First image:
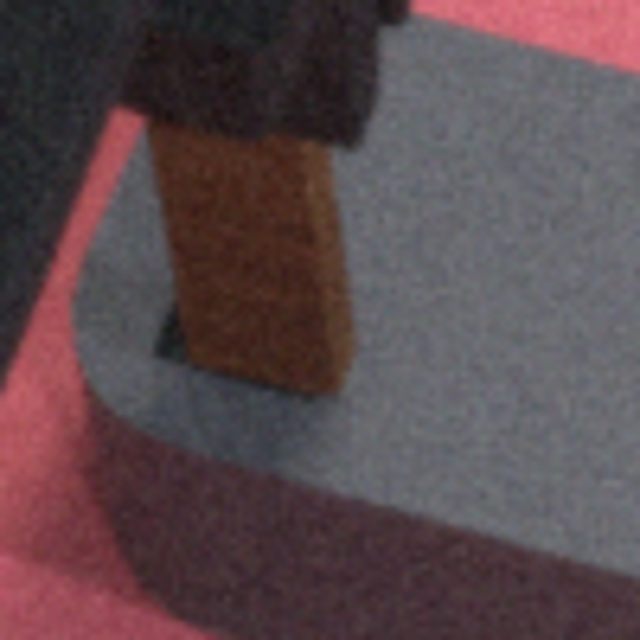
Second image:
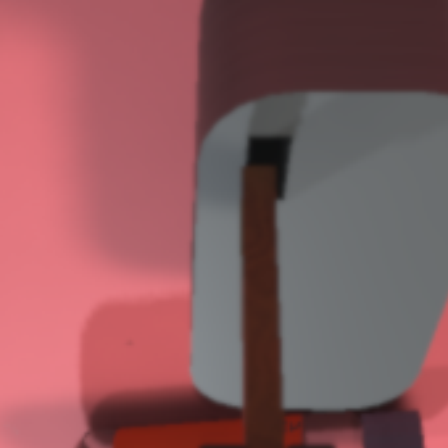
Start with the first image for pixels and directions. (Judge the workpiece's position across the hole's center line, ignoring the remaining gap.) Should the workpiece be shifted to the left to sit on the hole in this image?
Yes
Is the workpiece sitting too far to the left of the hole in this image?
No
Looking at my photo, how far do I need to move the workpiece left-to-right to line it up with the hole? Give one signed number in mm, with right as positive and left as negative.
-1.7 mm
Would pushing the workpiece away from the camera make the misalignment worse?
No
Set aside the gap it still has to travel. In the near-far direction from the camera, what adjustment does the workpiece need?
Move it farther from the camera.
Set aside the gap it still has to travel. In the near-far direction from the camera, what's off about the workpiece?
It's too near the camera.
